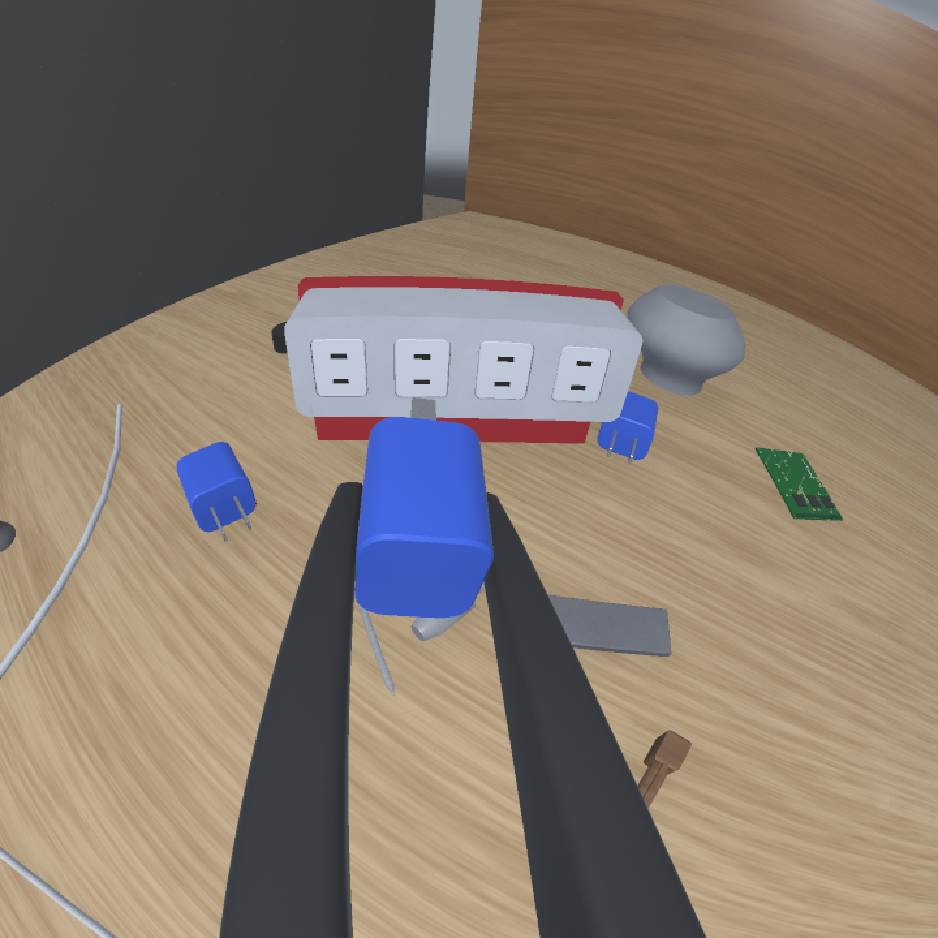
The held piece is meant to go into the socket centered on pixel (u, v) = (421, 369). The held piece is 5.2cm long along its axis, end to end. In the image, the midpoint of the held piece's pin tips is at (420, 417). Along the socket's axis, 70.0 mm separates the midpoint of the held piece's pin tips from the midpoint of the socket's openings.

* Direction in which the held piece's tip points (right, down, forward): [-0.06, -0.71, 0.70]
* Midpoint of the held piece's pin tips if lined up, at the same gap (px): (420, 483)
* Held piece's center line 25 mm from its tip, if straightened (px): (419, 481)
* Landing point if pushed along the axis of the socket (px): (422, 315)

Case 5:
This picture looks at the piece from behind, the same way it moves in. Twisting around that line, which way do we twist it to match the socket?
Counterclockwise.

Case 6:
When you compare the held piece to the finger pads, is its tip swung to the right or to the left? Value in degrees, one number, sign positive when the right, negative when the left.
1.0

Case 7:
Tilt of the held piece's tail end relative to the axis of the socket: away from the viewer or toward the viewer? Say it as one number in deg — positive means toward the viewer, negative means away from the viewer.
-3.5

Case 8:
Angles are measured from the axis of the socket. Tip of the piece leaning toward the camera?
Yes

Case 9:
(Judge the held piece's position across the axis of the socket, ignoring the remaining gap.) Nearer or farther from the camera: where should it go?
farther

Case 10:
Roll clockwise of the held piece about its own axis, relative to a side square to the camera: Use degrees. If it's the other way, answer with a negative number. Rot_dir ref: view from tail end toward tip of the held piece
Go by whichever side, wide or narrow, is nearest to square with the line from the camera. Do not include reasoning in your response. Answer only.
7.1
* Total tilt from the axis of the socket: 3.5°
